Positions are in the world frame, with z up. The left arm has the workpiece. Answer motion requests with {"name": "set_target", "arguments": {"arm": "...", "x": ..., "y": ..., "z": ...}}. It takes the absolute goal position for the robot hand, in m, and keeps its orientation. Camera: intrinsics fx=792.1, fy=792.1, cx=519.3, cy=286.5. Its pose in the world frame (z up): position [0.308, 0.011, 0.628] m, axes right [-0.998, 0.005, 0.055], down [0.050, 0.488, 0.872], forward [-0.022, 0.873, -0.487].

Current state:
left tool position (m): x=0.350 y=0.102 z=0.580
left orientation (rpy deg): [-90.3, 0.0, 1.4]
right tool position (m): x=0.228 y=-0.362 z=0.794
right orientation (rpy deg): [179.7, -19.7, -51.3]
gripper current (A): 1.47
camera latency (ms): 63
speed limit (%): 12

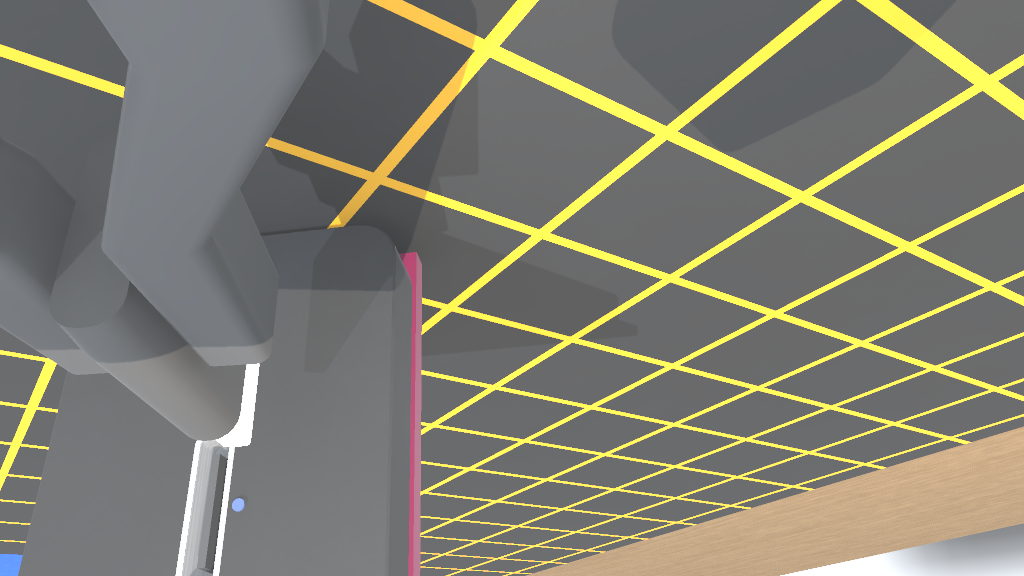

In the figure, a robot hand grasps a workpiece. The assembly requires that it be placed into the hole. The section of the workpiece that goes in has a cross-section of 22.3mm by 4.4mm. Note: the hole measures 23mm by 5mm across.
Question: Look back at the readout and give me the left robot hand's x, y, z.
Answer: x=0.350 y=0.102 z=0.580
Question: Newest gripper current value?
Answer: 1.47 A
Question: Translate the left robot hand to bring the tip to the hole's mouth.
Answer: {"name": "set_target", "arguments": {"arm": "left", "x": 0.357, "y": 0.111, "z": 0.598}}
